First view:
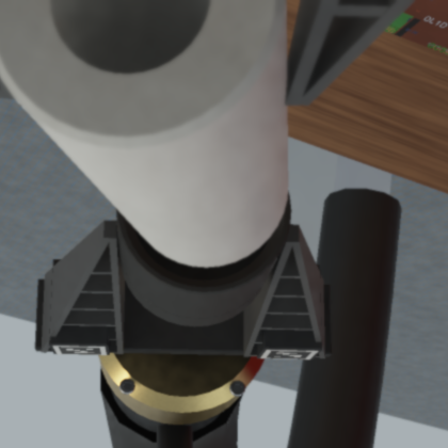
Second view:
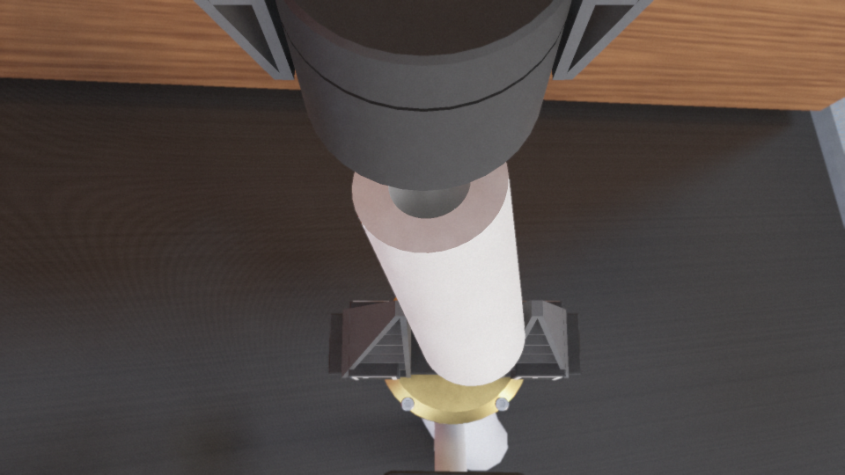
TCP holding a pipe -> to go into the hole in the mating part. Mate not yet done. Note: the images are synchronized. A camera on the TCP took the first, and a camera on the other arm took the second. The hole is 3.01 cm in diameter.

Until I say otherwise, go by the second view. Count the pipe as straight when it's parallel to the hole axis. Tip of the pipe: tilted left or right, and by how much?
Left by 9°
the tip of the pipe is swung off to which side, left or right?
left
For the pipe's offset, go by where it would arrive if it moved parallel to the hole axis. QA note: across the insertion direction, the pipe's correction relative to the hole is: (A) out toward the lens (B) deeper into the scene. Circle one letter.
B
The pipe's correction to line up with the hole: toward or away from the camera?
Away
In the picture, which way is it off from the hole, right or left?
right
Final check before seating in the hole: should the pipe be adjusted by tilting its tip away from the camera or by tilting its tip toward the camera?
It should be adjusted by tilting its tip 7° toward the camera.
